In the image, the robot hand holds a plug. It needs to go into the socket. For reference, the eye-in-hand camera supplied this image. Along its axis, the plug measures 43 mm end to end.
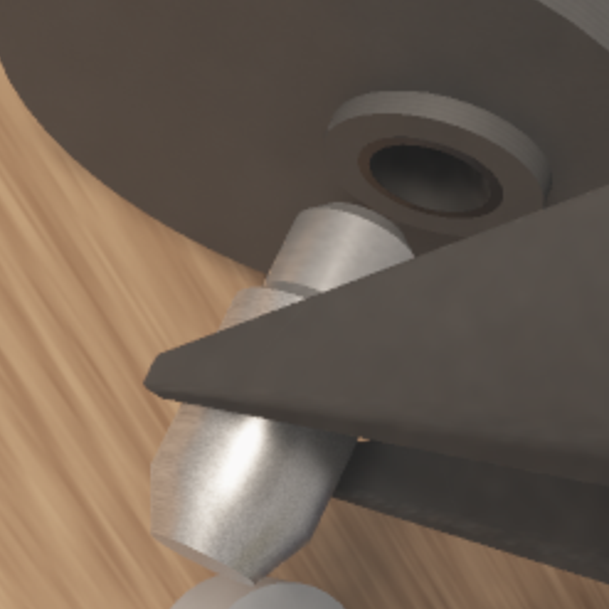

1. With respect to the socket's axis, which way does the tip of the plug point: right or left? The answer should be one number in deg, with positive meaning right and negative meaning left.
4
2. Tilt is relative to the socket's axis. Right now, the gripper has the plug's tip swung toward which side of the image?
Right
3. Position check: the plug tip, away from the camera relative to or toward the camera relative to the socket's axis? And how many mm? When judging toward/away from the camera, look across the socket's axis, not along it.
8 mm toward
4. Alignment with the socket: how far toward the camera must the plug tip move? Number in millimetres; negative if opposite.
-8
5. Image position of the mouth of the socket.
[428, 179]
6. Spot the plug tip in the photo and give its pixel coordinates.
[363, 227]
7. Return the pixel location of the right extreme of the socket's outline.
[488, 199]
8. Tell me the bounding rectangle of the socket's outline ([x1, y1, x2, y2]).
[369, 144, 490, 211]
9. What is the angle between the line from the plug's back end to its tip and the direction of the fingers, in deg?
93
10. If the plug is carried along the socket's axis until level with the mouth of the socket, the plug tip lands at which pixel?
[400, 134]
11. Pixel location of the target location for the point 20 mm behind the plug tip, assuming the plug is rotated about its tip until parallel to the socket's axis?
[302, 382]
